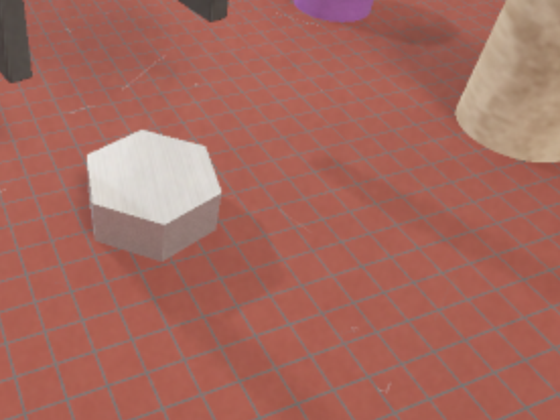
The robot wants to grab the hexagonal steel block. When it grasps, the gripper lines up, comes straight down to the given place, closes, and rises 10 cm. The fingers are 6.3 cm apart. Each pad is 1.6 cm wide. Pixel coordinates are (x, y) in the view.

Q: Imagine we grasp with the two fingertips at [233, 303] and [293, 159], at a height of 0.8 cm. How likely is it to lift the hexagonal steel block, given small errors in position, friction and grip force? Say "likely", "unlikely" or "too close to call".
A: unlikely
